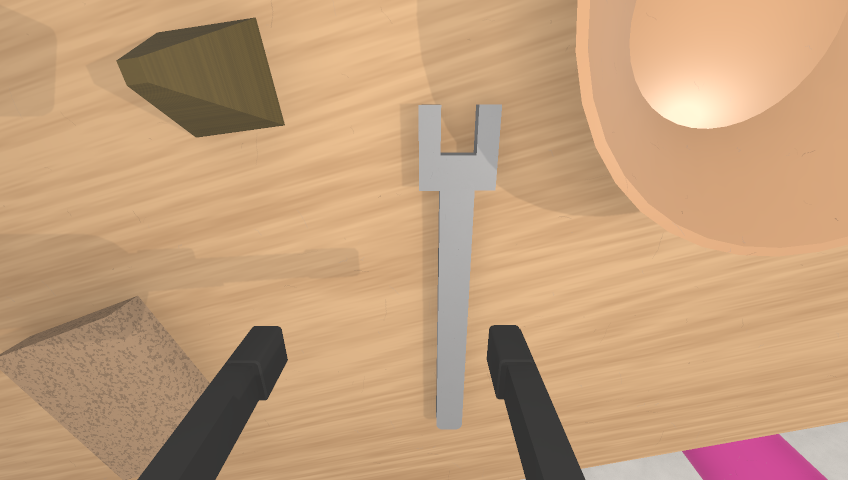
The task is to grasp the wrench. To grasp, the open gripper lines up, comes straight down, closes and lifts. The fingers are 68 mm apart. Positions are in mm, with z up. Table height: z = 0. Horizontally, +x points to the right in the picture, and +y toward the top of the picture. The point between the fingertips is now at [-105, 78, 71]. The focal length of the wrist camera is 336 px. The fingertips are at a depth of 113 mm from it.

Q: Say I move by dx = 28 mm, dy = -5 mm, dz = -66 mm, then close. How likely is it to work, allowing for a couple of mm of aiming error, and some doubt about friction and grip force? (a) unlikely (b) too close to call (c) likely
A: c

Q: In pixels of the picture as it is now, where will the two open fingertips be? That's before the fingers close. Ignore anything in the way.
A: [387, 267] and [517, 267]

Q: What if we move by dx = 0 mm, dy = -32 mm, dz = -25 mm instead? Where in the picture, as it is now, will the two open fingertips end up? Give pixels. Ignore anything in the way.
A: [318, 364] and [472, 363]

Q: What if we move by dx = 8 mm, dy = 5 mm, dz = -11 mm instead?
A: [317, 313] and [505, 312]
